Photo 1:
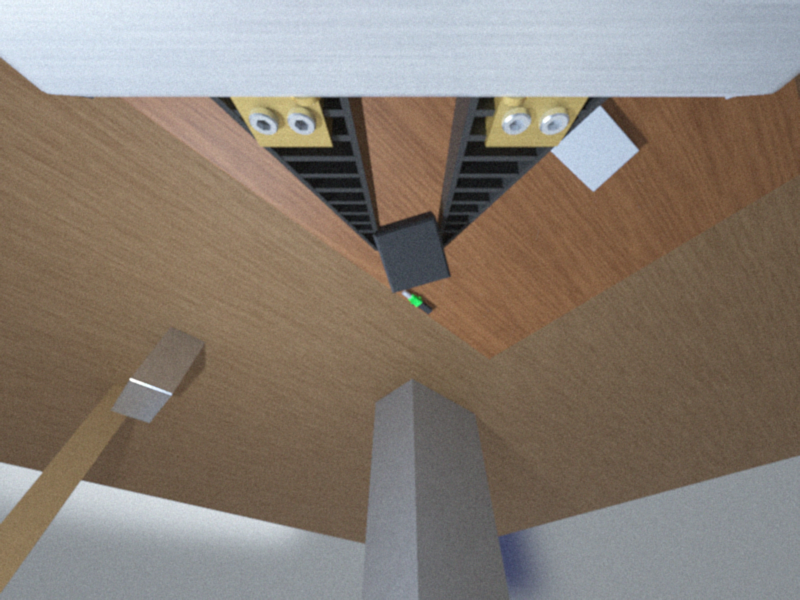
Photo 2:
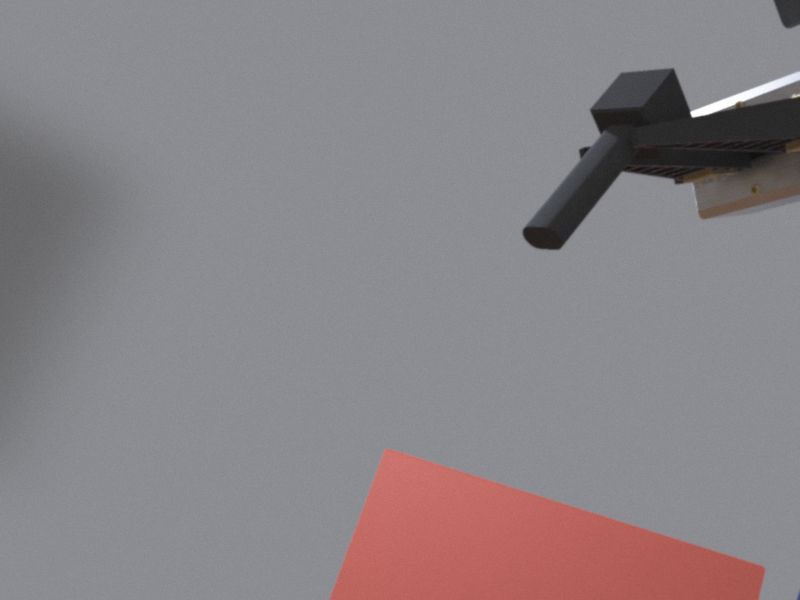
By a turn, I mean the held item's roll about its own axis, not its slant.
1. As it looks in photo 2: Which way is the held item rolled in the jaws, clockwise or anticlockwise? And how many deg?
17 degrees clockwise
